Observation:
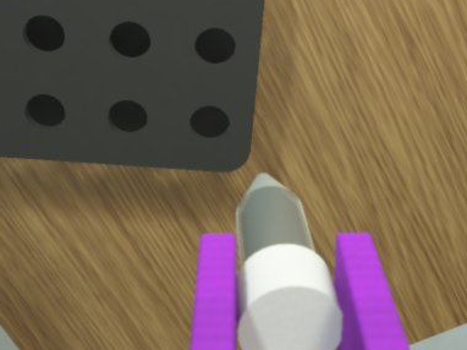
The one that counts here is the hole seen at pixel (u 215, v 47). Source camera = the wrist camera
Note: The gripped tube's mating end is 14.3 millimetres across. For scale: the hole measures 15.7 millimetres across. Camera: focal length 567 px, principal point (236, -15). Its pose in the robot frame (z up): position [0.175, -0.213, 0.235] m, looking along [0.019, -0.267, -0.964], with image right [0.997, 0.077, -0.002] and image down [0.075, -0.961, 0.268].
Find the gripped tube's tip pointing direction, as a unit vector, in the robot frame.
[-0.07, -0.02, -1.00]

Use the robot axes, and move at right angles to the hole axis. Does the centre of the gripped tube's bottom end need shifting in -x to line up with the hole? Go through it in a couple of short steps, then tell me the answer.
Move right ≈ -14.2 mm, along [1.00, 0.06, 0.00]
Move away from the camera ≈ 1.7 mm, along [0.06, -1.00, 0.00]
x: -14.2 × 1.0 + 1.7 × 0.06 = -14.1 mm
Answer: Yes

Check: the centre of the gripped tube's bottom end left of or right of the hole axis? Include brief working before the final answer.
Tip at (262, 179), hole at (215, 47)
Gap along the axis ≈ 85.6 mm
Pushed straight in, it lands at (252, 43)
Its miss has a component of 37.8 px right
Scale that way ≈ 2.66 px/mm
Offset = 37.8 / 2.66 = 14.2 mm
Answer: Right

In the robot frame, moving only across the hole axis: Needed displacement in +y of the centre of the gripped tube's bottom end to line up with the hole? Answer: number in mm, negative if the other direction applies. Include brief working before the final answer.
Move right ≈ -14.2 mm, along [1.00, 0.06, 0.00]
Move away from the camera ≈ 1.7 mm, along [0.06, -1.00, 0.00]
y: -14.2 × 0.06 + 1.7 × -1.0 = -2.6 mm
Answer: -2.6

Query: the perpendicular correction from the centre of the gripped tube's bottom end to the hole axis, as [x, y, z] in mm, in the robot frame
[-14.1, -2.6, 0.0]

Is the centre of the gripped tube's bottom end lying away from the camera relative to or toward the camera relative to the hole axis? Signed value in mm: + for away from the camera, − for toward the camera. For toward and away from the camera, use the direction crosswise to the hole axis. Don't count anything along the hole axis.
-1.7

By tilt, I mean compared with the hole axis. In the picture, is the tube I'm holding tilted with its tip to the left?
Yes
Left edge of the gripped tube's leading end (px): (255, 179)
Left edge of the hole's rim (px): (194, 47)
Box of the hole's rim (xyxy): [194, 28, 235, 66]
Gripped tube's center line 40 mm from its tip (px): (289, 323)
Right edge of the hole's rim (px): (235, 47)
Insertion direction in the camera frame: [0.00, -0.27, 0.96]
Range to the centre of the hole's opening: 21.5 cm
